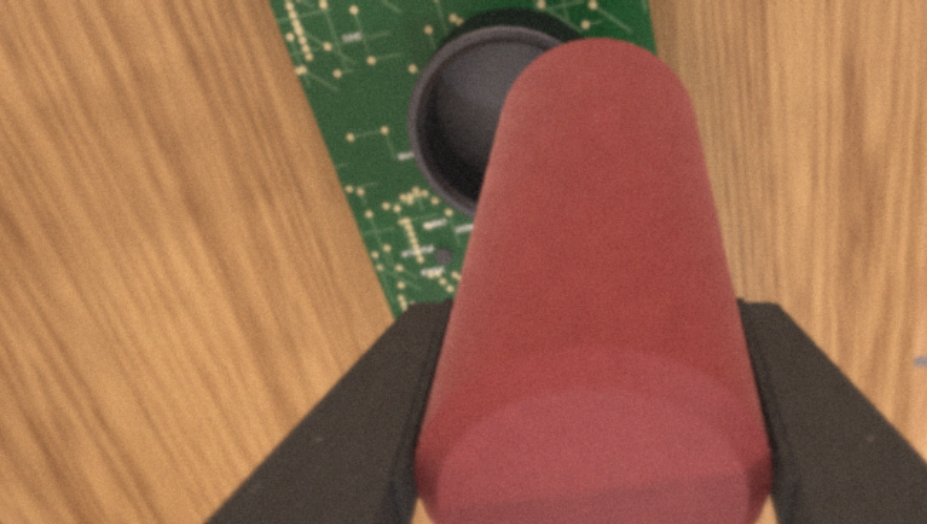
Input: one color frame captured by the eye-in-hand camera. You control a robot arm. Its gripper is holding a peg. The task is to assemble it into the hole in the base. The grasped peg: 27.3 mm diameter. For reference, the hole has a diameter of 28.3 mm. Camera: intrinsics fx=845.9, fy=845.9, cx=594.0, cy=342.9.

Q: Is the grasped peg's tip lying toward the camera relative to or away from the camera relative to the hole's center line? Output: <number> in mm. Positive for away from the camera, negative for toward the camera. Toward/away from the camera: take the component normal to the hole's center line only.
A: -8.5
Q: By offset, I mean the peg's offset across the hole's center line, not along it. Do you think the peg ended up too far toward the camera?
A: Yes
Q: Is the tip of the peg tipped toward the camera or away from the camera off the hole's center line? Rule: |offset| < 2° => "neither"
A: Toward
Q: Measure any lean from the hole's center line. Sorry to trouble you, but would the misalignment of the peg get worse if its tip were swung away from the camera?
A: No
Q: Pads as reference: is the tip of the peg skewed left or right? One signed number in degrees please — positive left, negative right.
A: -0.6
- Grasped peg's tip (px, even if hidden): (598, 132)
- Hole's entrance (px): (510, 134)
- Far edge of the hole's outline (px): (502, 214)
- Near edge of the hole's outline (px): (519, 46)
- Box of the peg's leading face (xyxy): [515, 49, 681, 205]
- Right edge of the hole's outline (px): (596, 147)
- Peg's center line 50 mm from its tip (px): (595, 350)
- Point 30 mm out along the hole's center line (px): (491, 209)
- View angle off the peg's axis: 23.2°
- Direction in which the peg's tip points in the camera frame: [0.01, -0.60, 0.80]
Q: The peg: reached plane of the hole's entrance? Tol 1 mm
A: No
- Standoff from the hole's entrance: 18.1 mm
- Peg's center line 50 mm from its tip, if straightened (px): (600, 312)
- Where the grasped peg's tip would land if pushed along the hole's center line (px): (597, 95)
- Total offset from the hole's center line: 15.5 mm
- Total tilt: 4.8°
